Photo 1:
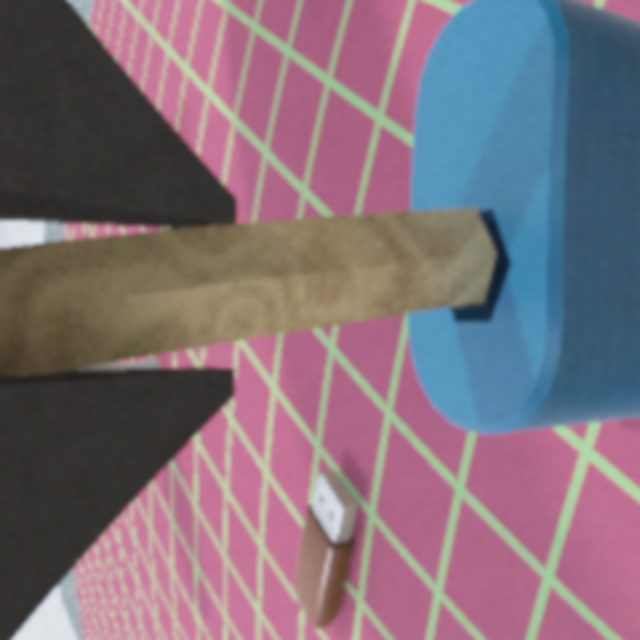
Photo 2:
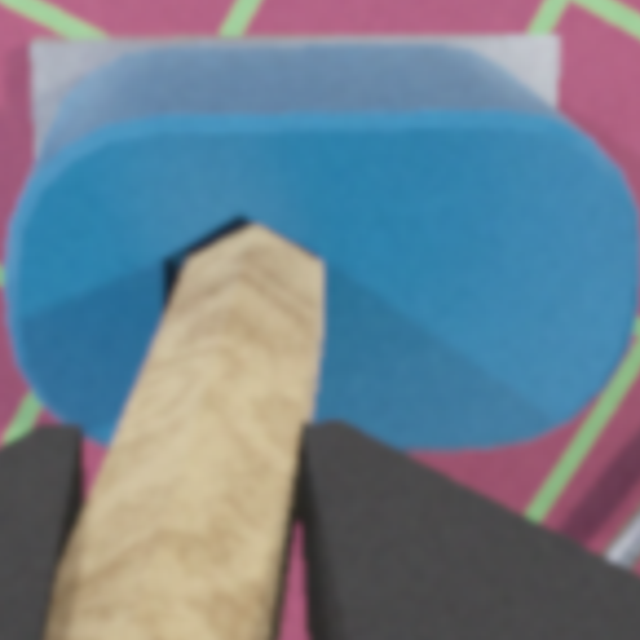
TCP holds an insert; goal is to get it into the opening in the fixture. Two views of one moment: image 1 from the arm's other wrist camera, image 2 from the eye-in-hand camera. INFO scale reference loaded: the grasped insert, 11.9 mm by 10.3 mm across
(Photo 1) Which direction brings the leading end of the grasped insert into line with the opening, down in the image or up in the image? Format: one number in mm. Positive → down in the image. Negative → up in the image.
+1.1

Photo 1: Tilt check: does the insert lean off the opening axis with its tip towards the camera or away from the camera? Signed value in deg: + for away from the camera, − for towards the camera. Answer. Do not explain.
+1

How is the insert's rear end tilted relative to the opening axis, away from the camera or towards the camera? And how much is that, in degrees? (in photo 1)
Towards, 1 degree

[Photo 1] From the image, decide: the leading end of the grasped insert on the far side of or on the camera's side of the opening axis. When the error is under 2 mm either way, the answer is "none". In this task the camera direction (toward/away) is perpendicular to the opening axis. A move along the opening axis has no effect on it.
none

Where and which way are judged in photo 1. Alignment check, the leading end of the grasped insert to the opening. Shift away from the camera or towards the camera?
Towards

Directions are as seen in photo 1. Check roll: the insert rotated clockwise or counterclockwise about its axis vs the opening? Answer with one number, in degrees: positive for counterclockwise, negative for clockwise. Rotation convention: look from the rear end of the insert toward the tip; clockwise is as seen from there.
0

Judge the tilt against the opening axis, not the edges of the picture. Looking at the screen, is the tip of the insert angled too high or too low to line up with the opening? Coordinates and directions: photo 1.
Too high

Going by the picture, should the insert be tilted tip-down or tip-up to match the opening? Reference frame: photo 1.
tip-down

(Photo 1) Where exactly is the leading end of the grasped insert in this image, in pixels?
(463, 256)

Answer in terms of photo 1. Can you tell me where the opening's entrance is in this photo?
(472, 266)

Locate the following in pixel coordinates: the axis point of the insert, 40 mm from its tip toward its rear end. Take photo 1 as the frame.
(114, 298)

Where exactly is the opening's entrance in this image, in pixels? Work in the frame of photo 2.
(240, 301)

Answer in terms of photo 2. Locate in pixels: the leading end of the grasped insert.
(255, 298)

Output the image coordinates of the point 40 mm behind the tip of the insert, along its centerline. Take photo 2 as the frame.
(189, 550)

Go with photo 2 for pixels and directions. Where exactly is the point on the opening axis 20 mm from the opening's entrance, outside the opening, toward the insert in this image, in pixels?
(251, 399)

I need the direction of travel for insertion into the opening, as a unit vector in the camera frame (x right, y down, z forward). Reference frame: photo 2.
[0.04, -0.19, 0.98]

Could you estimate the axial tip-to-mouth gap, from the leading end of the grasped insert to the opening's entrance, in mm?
0.9 mm

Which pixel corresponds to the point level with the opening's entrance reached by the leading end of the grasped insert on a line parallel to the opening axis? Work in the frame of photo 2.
(255, 294)

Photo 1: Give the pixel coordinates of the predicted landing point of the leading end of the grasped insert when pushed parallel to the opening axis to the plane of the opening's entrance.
(469, 256)
